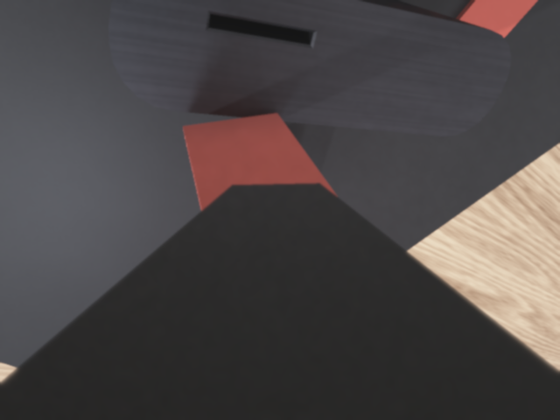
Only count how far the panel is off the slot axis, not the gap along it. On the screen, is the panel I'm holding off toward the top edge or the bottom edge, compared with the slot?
bottom
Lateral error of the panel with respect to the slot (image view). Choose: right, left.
Left
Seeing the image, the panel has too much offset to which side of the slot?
The left
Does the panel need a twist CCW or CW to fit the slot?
It needs a 14° twist CW.
